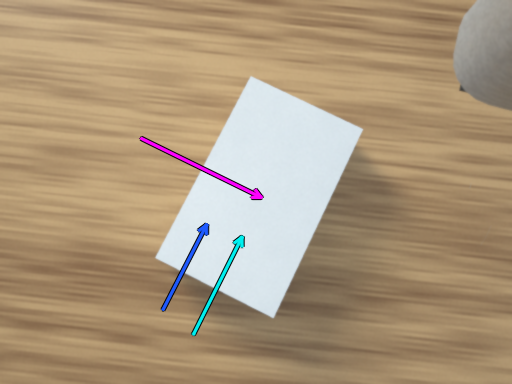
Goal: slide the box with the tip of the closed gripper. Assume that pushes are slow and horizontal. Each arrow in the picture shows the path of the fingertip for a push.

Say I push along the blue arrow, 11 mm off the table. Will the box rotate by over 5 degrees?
Yes

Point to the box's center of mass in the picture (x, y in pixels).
(261, 195)
